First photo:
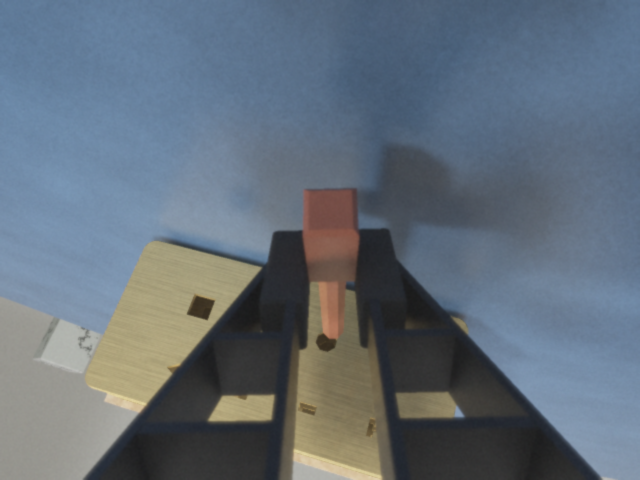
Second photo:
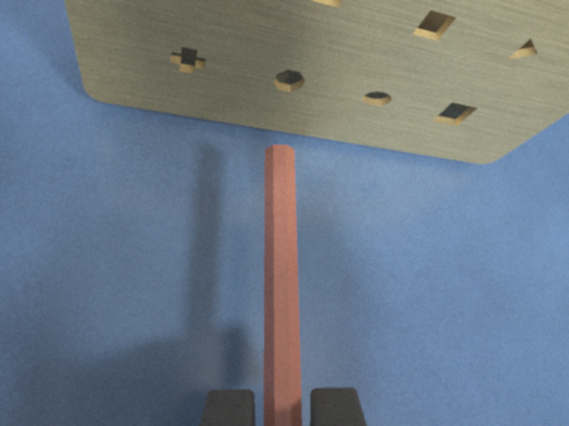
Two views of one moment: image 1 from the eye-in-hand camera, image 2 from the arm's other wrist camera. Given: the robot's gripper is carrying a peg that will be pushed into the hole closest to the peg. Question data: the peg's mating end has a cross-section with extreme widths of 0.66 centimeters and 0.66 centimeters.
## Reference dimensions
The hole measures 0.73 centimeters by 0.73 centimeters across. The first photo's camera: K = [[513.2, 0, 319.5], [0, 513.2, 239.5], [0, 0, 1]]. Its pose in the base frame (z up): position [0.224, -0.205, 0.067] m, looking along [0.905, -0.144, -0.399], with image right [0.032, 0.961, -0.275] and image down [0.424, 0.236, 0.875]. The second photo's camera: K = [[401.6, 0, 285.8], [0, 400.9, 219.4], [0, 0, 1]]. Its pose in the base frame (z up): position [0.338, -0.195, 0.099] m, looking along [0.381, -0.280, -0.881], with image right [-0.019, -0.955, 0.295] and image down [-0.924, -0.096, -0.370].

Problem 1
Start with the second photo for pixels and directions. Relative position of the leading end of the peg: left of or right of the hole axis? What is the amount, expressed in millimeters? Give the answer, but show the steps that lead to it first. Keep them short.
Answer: Tip at x=279, y=152, hole at x=289, y=81
Gap along the axis ≈ 21.4 mm
Pushed straight in, it lands at x=278, y=77
Its miss has a component of 10.7 px left
Scale that way ≈ 4.05 px/mm
Offset = 10.7 / 4.05 = 2.6 mm
Answer: 2.6 mm left
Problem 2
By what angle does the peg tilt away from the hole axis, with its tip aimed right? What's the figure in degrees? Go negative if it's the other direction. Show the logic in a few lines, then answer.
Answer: Tip at x=279, y=152
50 mm back along its center line: x=282, y=394
If it were straight, that would be at x=283, y=393
The difference has a component of 0.6 px left
At about 5.63 px/mm, that's 0.6 / 5.63 = 0.1 mm
Its back end leans asin(0.1 / 50) = 0° that way
Answer: 0
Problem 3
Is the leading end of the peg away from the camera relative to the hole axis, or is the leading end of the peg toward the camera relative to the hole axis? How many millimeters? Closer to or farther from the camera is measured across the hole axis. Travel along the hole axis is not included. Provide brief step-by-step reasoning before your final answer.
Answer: The second photo: tip at x=279, y=152, hole at x=289, y=81
The first photo: tip at x=333, y=328, hole at x=326, y=341
Let g be the gap along the axis, d the offset away from the second photo's camera, and s the offset to the right in the second photo
s ≈ -2.6 mm
In the second photo it looks 15.2 mm out along the axis: 0.75 g + 0.66 d + 0.01 s = 15.2
In the first photo it looks 3.9 mm out along the axis: 0.24 g + 0.97 d + 0.05 s = 3.9
Solving: g = 21.3 mm, d = -1.1 mm
Answer: 1.1 mm toward
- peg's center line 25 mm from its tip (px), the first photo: x=332, y=304
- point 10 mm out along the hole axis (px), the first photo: x=325, y=334
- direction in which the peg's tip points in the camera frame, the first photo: [0.03, 0.42, 0.91]
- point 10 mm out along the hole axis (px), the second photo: x=290, y=114
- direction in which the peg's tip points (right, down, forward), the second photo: [-0.02, -0.92, 0.39]
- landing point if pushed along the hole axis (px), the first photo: x=333, y=344
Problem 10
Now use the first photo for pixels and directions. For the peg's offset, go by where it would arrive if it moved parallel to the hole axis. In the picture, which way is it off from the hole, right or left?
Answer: right
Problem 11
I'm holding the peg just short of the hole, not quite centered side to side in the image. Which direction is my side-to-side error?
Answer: Rightward.
